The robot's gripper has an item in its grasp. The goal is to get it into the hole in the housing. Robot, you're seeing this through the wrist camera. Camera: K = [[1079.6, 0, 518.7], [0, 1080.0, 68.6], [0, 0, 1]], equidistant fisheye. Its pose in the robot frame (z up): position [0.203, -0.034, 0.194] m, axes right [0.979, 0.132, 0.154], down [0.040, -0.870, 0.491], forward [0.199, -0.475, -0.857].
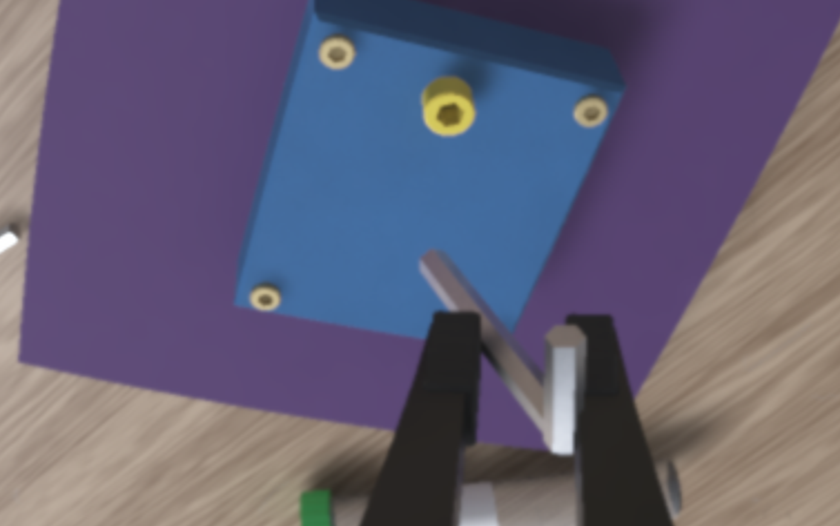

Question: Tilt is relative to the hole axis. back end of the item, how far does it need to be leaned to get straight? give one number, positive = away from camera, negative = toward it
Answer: +4°
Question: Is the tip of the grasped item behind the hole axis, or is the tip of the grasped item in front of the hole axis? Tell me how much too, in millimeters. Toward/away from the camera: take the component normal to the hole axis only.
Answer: Behind, 3.3 mm
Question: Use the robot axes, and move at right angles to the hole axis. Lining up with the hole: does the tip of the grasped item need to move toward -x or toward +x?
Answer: +x
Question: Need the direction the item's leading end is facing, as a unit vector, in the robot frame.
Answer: [-0.29, -0.13, -0.95]
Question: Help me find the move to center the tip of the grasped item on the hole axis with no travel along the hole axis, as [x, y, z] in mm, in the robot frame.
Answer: [5.7, 4.7, 0.0]
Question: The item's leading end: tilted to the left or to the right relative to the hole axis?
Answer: Left
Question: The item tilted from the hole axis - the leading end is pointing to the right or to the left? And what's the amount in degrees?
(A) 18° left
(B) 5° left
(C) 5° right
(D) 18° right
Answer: A
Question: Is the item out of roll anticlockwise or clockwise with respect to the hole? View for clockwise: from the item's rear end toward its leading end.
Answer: Anticlockwise
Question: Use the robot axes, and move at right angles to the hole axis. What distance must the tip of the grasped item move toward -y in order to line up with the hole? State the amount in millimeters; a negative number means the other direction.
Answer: -4.7
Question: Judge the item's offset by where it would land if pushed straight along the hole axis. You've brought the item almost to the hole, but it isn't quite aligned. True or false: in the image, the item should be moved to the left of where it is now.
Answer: False
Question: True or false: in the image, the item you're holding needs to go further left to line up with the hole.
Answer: False
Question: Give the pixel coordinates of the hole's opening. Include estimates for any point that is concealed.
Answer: [450, 115]
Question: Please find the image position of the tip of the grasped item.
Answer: [432, 260]
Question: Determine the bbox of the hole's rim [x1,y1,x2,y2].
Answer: [436, 102, 464, 126]
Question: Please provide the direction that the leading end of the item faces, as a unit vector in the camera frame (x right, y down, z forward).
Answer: [-0.45, -0.36, 0.82]
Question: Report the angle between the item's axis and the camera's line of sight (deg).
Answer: 39°
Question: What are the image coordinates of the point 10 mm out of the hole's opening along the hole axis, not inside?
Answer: [456, 147]
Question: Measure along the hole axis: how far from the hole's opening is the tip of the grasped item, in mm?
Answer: 33.5 mm
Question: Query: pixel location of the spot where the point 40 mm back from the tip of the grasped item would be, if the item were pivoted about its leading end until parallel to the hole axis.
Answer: [463, 468]
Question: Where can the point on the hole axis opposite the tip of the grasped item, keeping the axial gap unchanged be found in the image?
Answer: [473, 235]
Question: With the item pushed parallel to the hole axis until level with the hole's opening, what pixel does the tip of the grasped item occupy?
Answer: [415, 137]
